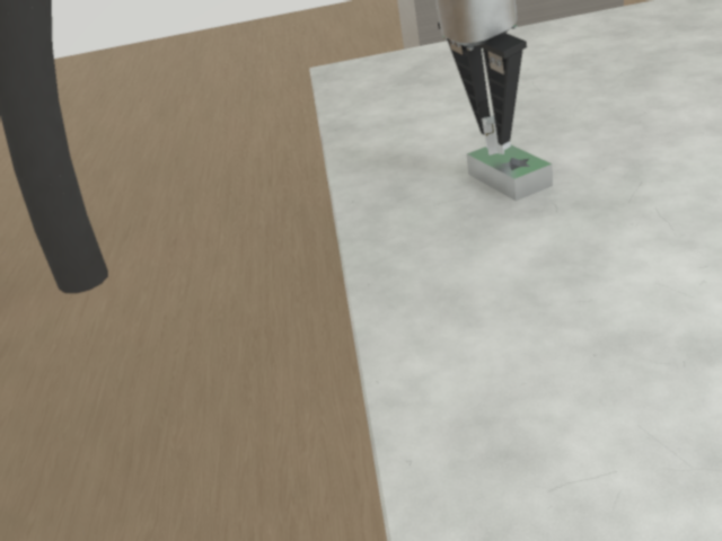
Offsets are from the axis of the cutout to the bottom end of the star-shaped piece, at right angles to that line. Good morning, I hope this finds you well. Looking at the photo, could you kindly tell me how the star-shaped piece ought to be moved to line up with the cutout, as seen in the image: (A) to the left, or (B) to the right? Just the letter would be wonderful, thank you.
B

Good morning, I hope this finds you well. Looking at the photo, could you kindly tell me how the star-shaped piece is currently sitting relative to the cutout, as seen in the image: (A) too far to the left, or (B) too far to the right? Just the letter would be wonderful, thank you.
A

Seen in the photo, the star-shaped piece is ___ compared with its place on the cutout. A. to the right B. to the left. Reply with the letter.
B

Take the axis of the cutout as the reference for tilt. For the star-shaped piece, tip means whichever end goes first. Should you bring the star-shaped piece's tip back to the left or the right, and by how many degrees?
The left, 3°

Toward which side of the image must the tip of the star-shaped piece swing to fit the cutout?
Left

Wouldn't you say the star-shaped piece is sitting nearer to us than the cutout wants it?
No

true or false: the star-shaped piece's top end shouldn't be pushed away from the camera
false

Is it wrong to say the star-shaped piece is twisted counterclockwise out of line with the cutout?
Yes

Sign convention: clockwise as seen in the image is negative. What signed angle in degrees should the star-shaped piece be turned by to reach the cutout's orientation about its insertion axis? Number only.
26

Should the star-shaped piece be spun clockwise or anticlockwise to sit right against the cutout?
anticlockwise
